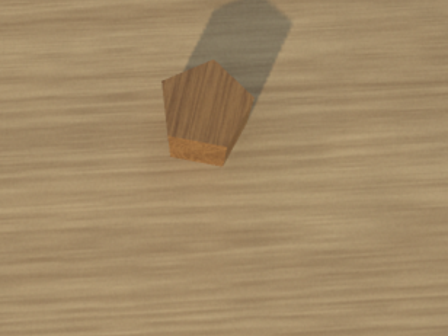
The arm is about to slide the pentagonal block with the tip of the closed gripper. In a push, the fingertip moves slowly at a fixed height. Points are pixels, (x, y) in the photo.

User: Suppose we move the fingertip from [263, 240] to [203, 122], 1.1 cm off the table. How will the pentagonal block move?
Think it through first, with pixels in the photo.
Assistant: In the photo, it goes mostly up.
The center of mass is at [204, 116]. Projected to the push's height, it's at [203, 120].
The push's line passes through the center of mass.
Pushing up, through the center of mass, slides it with almost no turn.
Answer: It slides along with almost no turn.
